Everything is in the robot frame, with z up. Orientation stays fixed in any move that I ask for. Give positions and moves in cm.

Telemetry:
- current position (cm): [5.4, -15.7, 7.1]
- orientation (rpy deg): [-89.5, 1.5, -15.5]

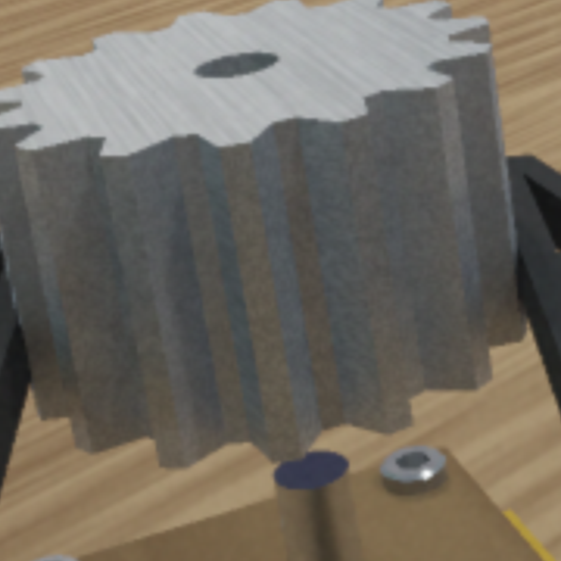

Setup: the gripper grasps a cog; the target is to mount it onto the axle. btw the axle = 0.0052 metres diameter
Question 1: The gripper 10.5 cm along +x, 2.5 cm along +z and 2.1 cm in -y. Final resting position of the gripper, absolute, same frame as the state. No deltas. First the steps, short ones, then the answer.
Now at [5.4, -15.7, 7.1]
Move by [10.5, -2.1, 2.5]
x: 5.4 + 10.5 = 15.9
y: -15.7 - 2.1 = -17.8
z: 7.1 + 2.5 = 9.6
Answer: [15.9, -17.8, 9.6]

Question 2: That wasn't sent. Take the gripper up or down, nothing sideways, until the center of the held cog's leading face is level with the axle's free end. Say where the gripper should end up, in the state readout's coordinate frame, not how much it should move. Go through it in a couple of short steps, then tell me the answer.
Now at [5.4, -15.7, 7.1]
Move by [0.0, 0.0, -1.0]
x: 5.4 + 0.0 = 5.4
y: -15.7 + 0.0 = -15.7
z: 7.1 - 1.0 = 6.1
Answer: [5.4, -15.7, 6.1]
